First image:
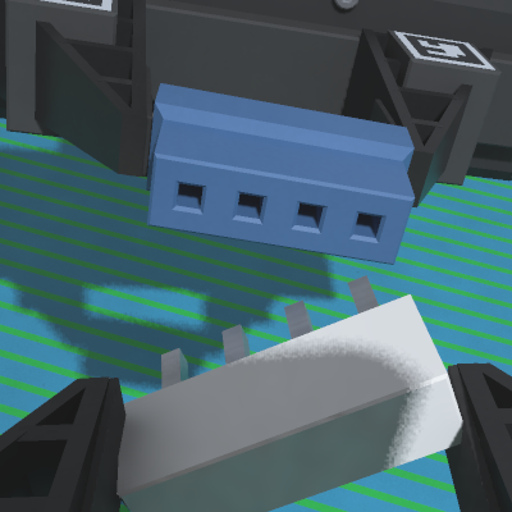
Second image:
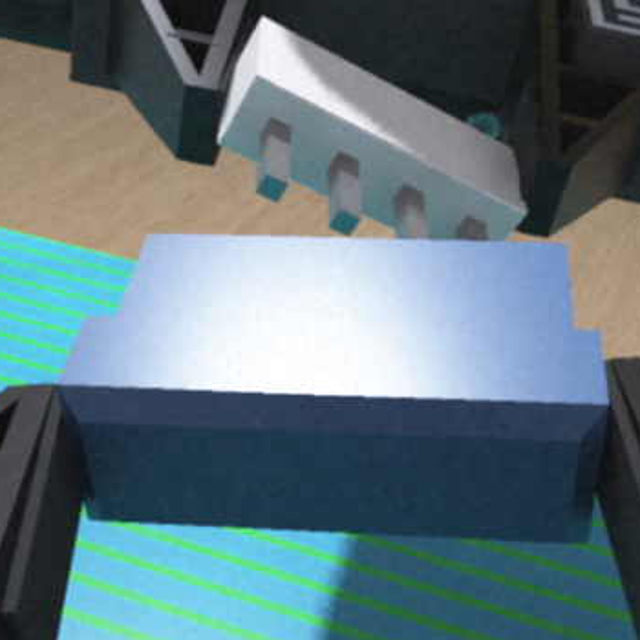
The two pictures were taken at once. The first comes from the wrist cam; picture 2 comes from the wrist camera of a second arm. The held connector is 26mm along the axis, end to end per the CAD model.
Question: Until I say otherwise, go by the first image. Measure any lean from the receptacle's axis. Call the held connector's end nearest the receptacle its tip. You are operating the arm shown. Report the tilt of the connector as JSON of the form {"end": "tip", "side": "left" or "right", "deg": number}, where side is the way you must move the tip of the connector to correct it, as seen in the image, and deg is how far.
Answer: {"end": "tip", "side": "right", "deg": 6}
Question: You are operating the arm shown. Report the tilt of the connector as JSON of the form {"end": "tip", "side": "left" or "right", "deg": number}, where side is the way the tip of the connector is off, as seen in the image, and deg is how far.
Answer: {"end": "tip", "side": "left", "deg": 6}
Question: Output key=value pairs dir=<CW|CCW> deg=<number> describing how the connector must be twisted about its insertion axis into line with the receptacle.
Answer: dir=CW deg=31
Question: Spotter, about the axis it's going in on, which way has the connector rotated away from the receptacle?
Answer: Counterclockwise
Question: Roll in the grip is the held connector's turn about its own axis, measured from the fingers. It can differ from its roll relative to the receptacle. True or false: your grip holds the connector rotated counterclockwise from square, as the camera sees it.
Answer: True
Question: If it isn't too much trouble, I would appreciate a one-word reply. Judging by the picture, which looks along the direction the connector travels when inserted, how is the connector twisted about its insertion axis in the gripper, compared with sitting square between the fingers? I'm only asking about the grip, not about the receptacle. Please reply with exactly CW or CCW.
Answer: CCW
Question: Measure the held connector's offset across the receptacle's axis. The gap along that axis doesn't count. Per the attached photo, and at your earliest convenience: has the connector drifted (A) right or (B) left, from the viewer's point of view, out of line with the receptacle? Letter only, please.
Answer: B
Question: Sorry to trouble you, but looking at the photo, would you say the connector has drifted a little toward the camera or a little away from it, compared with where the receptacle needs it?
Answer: away
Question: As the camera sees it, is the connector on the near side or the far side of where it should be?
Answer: the far side
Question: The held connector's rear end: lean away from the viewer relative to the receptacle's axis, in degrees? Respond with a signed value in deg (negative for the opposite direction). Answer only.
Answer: 0
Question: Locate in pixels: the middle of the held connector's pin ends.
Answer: (265, 323)
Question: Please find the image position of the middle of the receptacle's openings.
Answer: (279, 212)
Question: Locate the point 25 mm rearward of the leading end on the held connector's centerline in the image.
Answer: (293, 464)
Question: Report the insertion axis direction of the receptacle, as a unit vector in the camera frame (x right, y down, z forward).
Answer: [0.00, -0.61, 0.79]
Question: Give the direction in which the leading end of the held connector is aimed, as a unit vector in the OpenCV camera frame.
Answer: [-0.11, -0.60, 0.79]
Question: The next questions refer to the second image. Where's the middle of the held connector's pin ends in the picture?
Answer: (379, 239)
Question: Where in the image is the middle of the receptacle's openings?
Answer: (355, 287)
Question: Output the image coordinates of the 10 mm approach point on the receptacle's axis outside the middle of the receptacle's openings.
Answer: (364, 225)
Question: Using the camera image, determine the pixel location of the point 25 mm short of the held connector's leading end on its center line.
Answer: (372, 118)
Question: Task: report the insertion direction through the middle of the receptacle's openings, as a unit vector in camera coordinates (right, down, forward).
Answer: [-0.10, 0.64, -0.76]
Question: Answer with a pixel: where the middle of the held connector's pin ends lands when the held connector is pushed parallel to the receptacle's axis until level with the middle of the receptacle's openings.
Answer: (366, 346)
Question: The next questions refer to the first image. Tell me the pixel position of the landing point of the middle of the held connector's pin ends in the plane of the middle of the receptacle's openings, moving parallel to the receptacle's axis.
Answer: (265, 253)
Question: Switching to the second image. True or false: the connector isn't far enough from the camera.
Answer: False
